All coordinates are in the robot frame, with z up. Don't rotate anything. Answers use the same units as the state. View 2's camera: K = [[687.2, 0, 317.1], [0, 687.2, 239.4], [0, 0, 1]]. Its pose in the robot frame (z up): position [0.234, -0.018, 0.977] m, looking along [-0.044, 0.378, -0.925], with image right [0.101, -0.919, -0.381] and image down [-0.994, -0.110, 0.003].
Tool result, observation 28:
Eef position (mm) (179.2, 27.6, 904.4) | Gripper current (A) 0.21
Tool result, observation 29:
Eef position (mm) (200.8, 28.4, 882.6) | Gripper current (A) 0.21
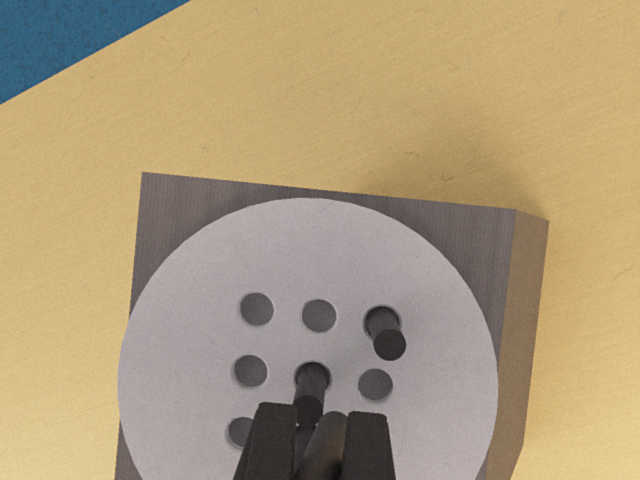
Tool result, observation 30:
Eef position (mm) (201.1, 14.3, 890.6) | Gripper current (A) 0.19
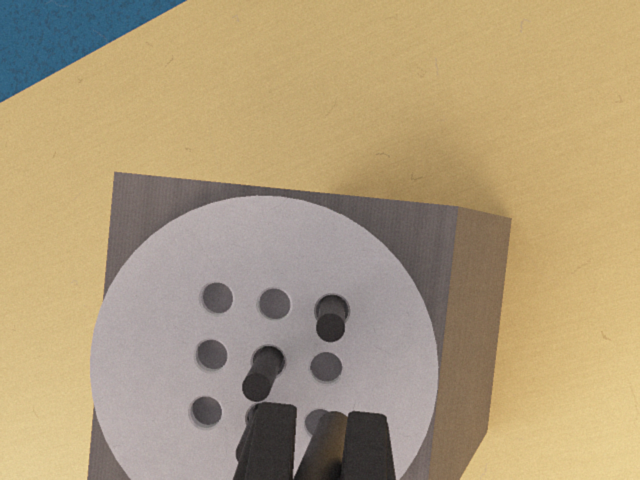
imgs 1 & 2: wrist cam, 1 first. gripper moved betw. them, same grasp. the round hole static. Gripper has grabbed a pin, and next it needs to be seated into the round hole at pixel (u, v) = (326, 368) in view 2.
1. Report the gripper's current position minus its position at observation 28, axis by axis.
(21.9, -13.3, -13.8)

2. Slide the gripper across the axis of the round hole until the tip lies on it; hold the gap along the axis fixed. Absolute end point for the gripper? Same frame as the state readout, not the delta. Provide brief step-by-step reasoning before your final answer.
Now at (201.1, 14.3, 890.6)
Move by (-0.6, 2.1, 0.8)
x: 201.1 - 0.6 = 200.5
y: 14.3 + 2.1 = 16.4
z: 890.6 + 0.8 = 891.4
Answer: (200.5, 16.4, 891.4)
